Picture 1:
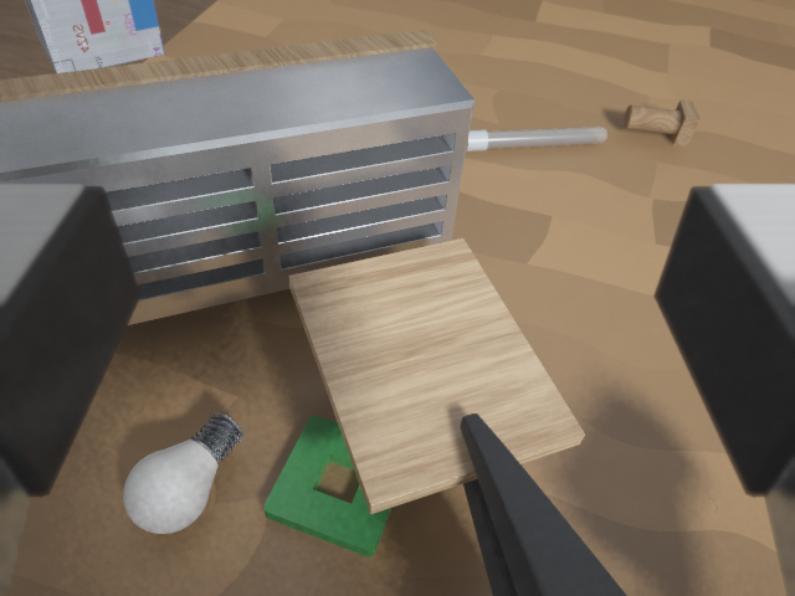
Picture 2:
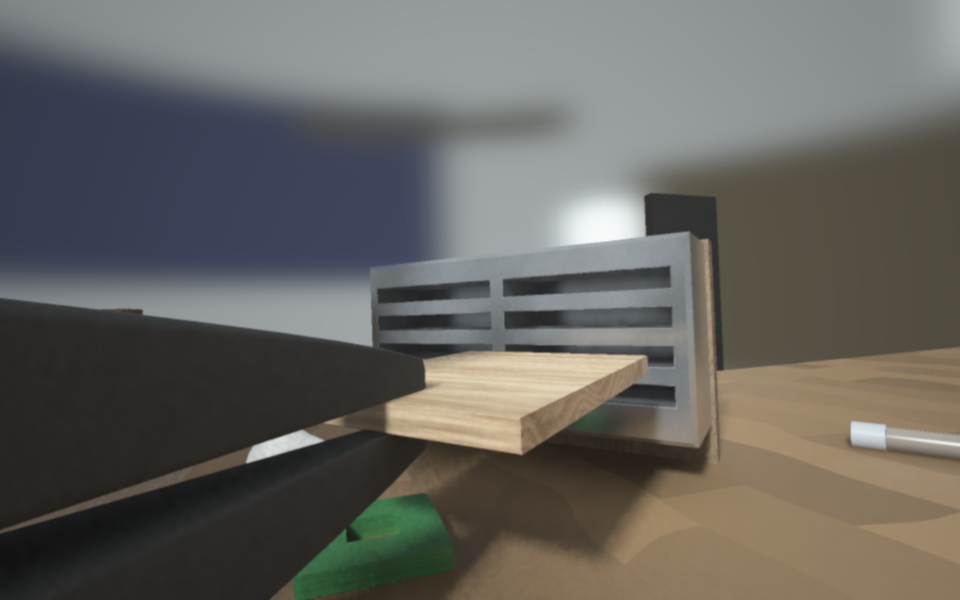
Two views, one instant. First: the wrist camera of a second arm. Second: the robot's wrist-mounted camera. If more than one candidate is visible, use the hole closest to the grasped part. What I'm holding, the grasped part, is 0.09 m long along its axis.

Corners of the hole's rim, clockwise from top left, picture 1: (277, 228), (446, 194), (444, 209), (278, 243)
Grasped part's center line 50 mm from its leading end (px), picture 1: (429, 365)
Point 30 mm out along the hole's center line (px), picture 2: (551, 363)
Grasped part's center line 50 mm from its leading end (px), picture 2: (476, 383)
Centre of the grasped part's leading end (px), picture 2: (549, 361)
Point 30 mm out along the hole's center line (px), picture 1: (390, 269)
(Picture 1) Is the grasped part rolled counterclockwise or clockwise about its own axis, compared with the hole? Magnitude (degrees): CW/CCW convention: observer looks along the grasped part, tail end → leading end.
Clockwise, 0.4°
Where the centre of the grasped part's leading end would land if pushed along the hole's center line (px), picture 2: (574, 354)
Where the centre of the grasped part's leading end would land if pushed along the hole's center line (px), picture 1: (358, 219)
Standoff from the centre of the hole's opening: 24.7 mm
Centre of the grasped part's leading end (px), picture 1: (379, 261)
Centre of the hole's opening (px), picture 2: (580, 355)
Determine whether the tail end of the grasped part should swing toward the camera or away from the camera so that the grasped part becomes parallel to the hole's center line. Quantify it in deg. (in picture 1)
Toward, 0.8°
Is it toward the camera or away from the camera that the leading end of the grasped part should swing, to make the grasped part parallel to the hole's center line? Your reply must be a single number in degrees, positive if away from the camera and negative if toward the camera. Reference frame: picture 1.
0.8
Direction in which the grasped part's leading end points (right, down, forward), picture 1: [-0.35, -0.72, 0.60]
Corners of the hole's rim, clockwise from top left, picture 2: (504, 344), (673, 346), (674, 367), (505, 362)
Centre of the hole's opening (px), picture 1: (365, 218)
